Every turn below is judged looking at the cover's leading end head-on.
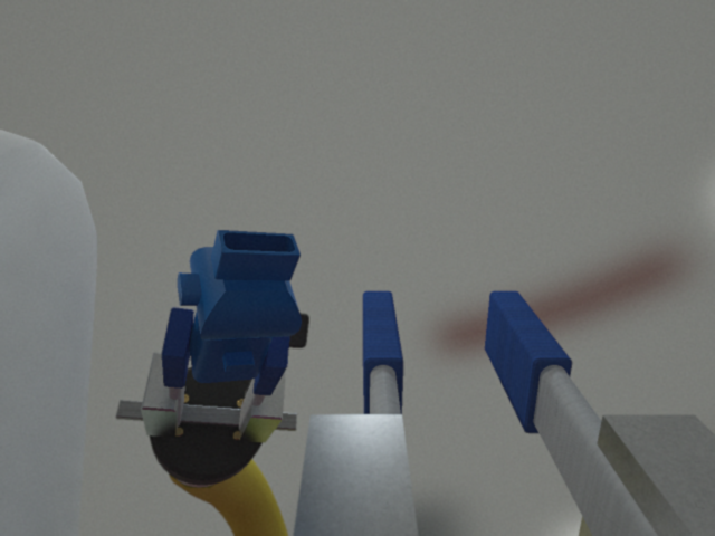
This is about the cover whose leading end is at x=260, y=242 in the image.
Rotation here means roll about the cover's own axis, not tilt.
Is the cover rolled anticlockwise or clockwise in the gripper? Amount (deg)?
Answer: anticlockwise, 15°
